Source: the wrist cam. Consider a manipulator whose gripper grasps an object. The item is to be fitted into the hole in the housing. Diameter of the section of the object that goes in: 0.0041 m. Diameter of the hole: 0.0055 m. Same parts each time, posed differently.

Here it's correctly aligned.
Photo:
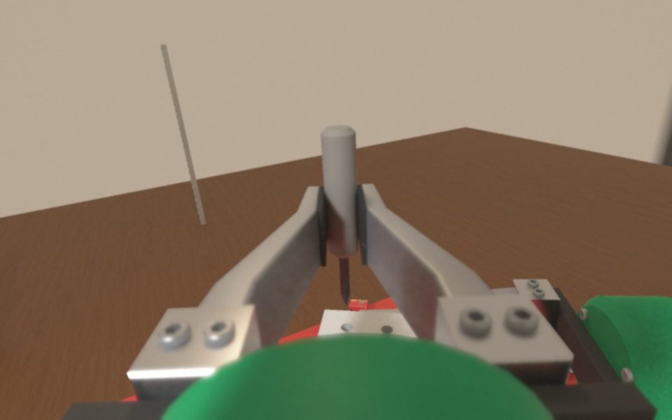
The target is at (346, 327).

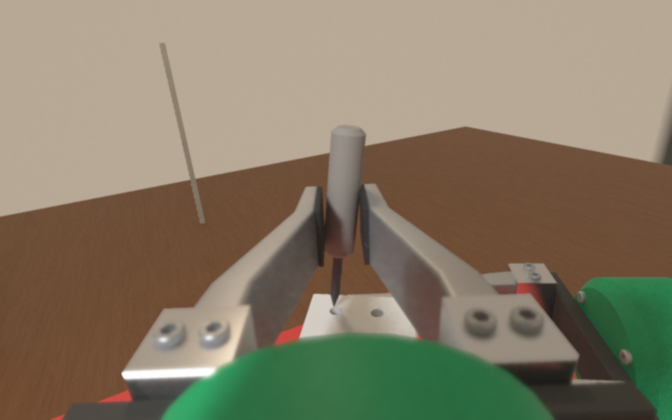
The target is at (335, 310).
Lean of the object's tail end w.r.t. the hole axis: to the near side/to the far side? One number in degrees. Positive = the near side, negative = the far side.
-1

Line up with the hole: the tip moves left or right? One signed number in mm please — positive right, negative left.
1

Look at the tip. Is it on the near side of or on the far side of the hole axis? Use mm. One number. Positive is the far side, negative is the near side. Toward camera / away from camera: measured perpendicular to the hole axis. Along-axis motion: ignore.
1
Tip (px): (333, 306)
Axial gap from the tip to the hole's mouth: 1 mm

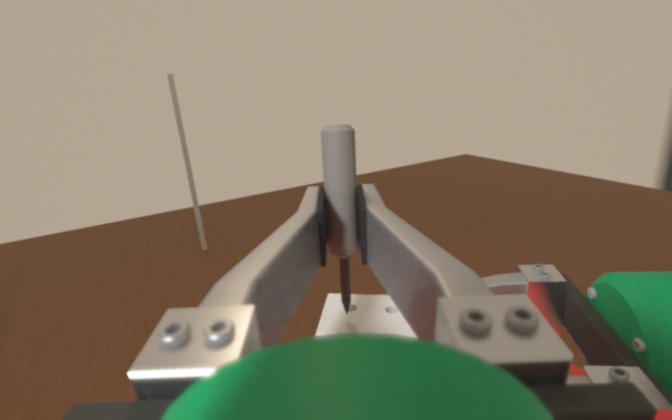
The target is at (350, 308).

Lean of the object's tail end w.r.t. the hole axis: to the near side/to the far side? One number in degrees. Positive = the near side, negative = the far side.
-5

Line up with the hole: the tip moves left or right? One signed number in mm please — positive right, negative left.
2

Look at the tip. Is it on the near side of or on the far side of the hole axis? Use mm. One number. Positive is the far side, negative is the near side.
-8
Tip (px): (346, 313)
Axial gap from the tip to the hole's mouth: 3 mm
